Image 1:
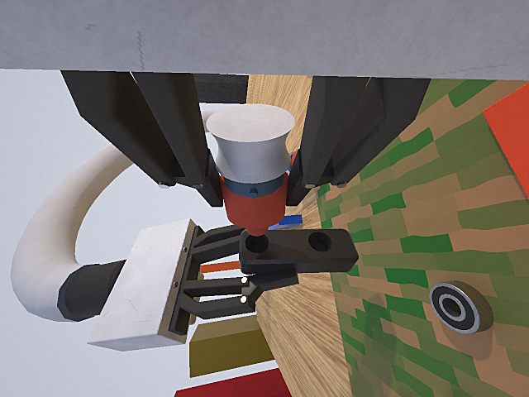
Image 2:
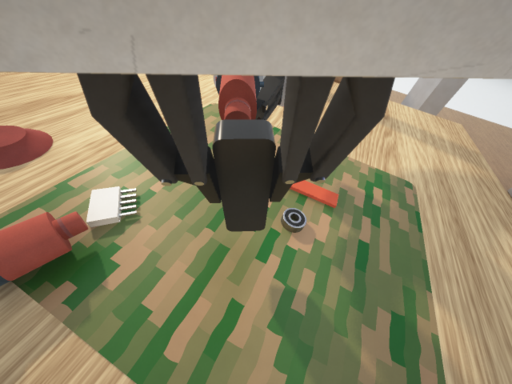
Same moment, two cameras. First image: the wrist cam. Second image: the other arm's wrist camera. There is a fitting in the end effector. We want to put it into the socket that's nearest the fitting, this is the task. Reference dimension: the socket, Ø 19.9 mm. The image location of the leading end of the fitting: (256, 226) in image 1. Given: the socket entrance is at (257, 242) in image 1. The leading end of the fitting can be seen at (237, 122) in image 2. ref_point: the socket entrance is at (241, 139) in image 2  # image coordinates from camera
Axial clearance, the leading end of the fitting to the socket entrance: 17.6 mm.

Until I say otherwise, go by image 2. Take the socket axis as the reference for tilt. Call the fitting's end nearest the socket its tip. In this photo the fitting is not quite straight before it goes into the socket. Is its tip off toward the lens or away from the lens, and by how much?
Away from the lens, 2°
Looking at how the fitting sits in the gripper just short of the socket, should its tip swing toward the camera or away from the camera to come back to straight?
Its tip should swing 2° toward the camera.
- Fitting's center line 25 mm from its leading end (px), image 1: (255, 204)
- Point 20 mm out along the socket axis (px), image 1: (257, 227)
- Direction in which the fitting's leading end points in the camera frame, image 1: [0.01, 0.71, 0.70]
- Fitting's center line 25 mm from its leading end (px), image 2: (238, 102)
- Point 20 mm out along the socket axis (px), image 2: (241, 121)
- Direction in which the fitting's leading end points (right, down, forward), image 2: [0.05, 0.80, -0.59]
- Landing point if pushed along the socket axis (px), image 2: (237, 139)
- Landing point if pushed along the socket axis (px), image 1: (256, 239)
